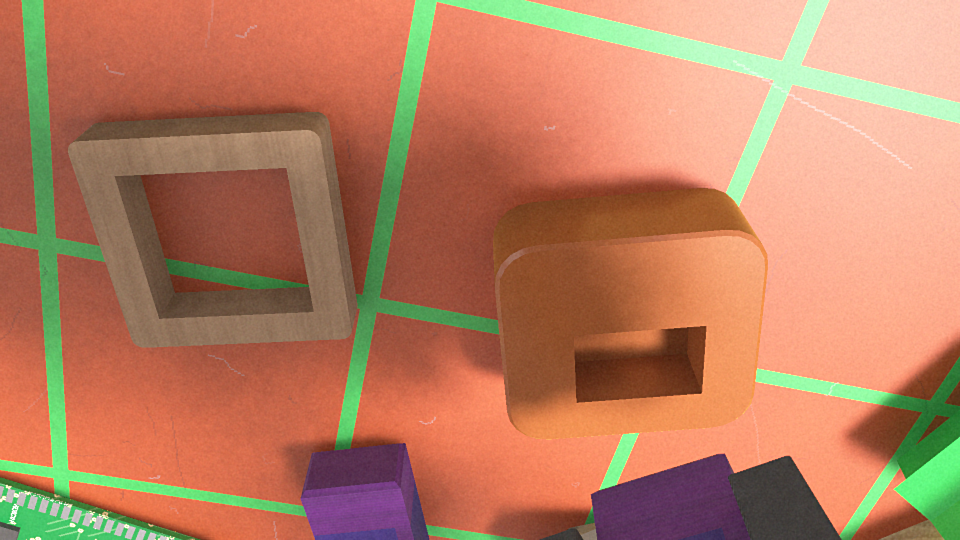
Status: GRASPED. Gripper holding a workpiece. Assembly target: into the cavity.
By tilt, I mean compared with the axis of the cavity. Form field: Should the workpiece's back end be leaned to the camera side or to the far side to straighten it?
The back end should be leaned 7° to the camera side.
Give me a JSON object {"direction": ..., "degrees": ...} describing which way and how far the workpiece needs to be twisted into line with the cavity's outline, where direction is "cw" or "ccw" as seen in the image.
{"direction": "cw", "degrees": 21}
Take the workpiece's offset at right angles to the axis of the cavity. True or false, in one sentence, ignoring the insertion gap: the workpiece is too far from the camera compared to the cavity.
True, it is too far from the camera.
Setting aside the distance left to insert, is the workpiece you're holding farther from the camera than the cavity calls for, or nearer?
Farther
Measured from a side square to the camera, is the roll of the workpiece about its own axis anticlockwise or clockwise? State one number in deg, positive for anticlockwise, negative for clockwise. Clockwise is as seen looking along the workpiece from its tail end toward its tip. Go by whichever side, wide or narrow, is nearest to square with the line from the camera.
10
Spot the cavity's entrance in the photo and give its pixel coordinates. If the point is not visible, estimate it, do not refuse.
[639, 365]
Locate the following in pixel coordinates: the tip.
[668, 492]
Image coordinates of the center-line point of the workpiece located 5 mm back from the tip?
[676, 526]
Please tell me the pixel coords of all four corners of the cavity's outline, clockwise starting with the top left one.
[573, 335], [706, 325], [702, 393], [576, 402]
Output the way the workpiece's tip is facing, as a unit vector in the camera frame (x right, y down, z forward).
[-0.01, -0.62, 0.79]
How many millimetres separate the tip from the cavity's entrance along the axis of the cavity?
20.6 mm
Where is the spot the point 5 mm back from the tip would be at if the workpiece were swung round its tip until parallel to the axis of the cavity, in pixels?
[677, 523]
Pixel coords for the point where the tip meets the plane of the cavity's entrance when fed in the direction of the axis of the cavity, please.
[639, 387]
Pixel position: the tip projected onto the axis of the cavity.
[668, 468]
